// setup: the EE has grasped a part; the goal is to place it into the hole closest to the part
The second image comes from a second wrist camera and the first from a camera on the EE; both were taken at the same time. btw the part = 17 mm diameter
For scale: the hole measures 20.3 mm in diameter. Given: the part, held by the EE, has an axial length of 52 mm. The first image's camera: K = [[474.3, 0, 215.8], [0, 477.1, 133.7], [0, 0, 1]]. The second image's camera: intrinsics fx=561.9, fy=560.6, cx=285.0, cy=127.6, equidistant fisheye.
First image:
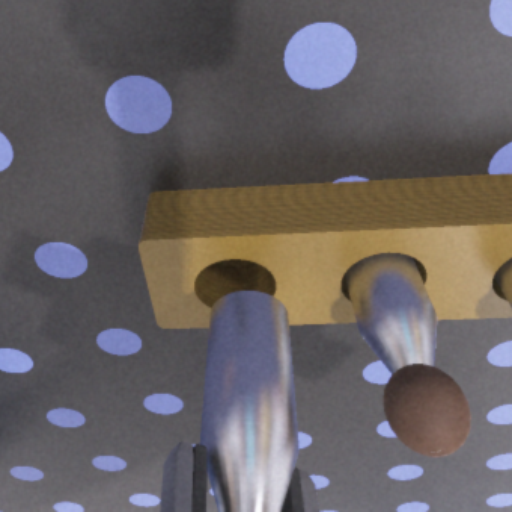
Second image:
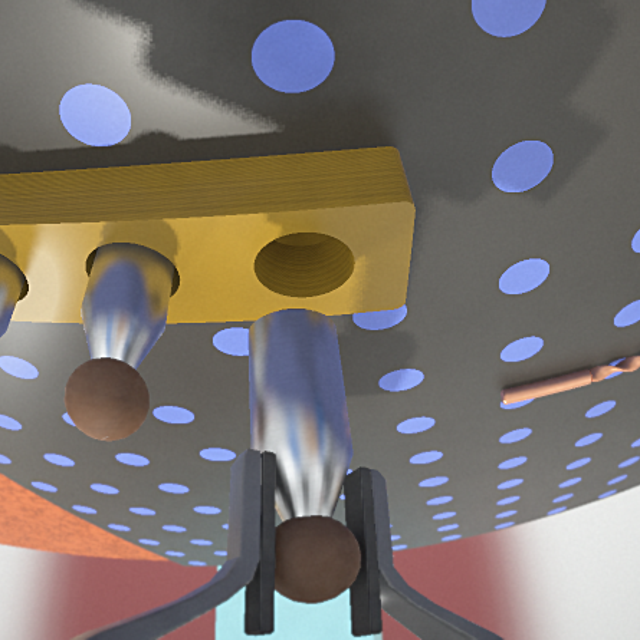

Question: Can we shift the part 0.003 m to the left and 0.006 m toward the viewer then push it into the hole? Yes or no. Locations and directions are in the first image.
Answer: No. That move goes the wrong way. Swing the part's tail end 2 degrees to the right, pivoting on its leading end. Move the part 0.003 m to the left and 0.006 m away from the viewer. Then guide it straight in.
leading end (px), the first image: (249, 314)
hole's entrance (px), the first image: (235, 287)
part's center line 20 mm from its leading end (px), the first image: (249, 409)
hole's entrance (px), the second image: (304, 267)
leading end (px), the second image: (292, 331)
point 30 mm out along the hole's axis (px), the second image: (312, 400)
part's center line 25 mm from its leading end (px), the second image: (301, 450)
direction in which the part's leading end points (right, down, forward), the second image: [-0.06, -0.59, 0.80]
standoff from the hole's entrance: 0.012 m
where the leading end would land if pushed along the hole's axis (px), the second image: (290, 285)
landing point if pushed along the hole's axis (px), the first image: (247, 271)
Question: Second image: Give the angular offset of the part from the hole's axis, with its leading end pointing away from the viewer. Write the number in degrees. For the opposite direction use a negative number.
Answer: -1
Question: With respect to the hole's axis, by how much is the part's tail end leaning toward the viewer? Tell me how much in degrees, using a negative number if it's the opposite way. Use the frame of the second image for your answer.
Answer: -1
